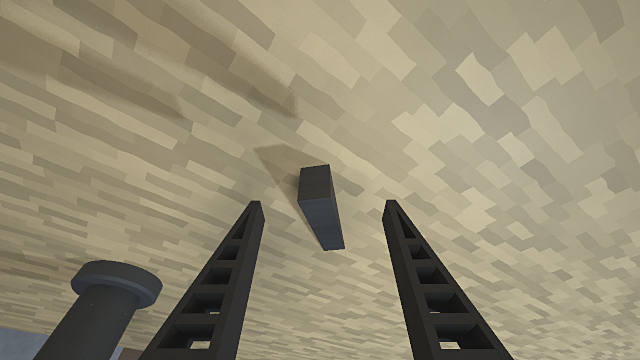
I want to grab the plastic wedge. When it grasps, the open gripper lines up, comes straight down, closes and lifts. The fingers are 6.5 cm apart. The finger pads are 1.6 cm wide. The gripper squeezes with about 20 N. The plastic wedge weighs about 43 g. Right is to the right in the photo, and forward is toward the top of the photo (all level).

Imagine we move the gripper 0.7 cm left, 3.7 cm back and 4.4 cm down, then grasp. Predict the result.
It's held firmly, and lifts cleanly.
